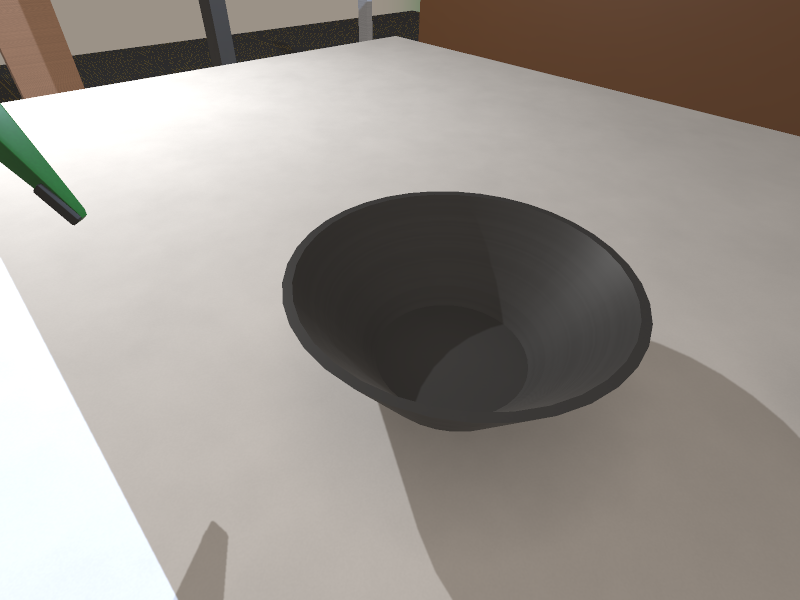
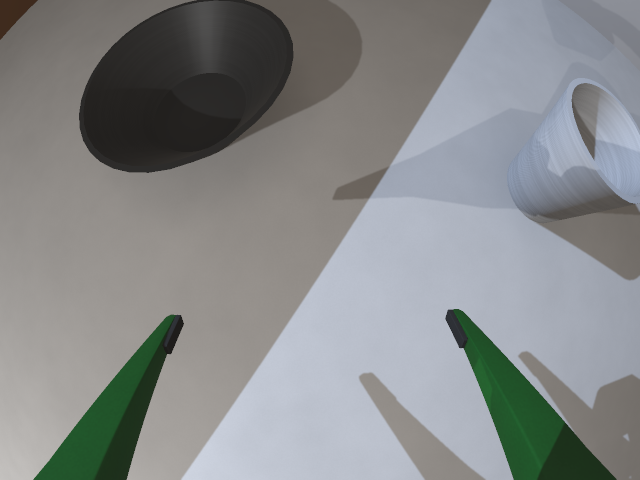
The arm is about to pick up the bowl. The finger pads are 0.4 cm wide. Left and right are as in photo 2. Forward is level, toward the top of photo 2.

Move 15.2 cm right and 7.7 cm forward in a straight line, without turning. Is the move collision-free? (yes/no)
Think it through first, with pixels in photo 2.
Path of the gripper's tip: [314, 320] to [600, 149]
Height above the table: 6.6 cm to 6.6 cm
After 10.0 cm, a finger hits the cup at [600, 198].
Answer: no
